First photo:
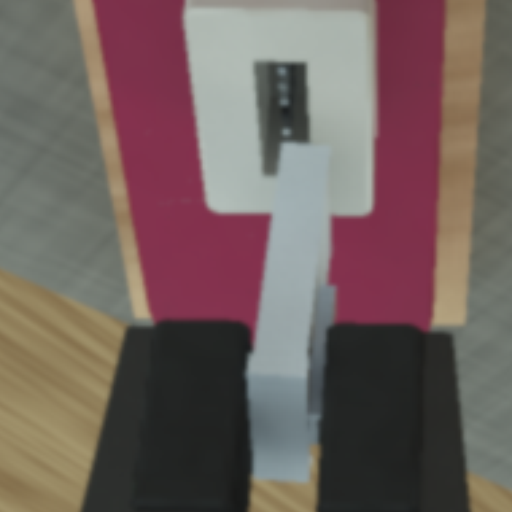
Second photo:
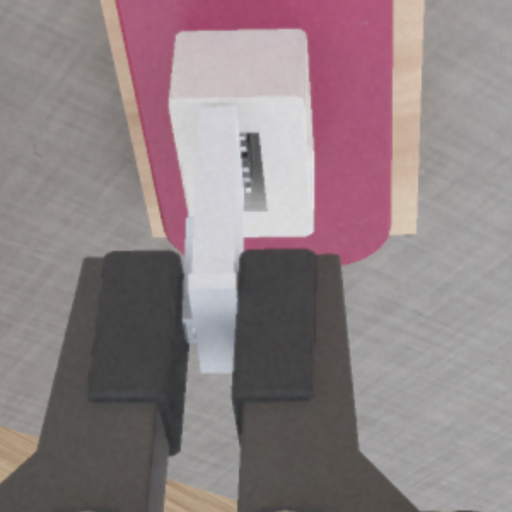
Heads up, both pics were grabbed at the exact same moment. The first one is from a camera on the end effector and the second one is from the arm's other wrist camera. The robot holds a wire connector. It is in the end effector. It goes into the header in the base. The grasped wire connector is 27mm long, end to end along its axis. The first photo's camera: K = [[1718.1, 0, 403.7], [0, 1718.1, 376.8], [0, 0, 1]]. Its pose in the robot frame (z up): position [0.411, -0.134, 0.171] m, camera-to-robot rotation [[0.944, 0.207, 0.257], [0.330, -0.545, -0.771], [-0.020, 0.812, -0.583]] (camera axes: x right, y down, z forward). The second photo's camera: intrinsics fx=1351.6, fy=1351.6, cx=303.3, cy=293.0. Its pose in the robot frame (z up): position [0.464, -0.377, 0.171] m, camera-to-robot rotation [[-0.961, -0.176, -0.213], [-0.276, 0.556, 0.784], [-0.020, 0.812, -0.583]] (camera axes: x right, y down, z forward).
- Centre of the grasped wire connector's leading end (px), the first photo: (307, 195)
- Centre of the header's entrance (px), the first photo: (283, 121)
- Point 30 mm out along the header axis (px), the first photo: (261, 383)
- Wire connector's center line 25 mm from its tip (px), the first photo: (281, 409)
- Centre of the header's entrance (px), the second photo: (244, 173)
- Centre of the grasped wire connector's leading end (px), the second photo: (221, 148)
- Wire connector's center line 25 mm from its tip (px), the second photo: (217, 316)
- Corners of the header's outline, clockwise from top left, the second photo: (220, 133), (259, 132), (267, 211), (231, 211)
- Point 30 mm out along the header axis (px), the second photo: (232, 372)
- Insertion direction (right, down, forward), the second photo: [0.02, -0.81, 0.58]
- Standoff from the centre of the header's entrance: 2.4 mm
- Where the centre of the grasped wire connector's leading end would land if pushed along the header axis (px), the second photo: (222, 133)
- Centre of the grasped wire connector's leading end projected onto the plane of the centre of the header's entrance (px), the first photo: (308, 177)
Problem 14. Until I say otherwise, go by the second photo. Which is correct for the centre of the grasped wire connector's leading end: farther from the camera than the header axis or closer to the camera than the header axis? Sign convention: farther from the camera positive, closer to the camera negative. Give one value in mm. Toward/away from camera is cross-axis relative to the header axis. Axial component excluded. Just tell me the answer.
-7.3
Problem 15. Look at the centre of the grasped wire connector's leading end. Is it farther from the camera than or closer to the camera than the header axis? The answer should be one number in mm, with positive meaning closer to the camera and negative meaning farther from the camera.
+7.3
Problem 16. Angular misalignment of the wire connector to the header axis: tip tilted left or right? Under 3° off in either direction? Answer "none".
none
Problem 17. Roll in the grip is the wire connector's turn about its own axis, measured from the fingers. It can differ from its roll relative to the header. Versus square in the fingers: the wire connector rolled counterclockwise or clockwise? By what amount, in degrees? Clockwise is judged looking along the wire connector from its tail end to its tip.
Clockwise, 2°
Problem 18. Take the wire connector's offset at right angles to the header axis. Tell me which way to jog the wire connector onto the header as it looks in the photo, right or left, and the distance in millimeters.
Right, 3.1 millimeters
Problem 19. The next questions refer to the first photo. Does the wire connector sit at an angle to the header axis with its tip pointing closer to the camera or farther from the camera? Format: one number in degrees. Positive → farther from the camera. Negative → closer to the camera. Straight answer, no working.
0
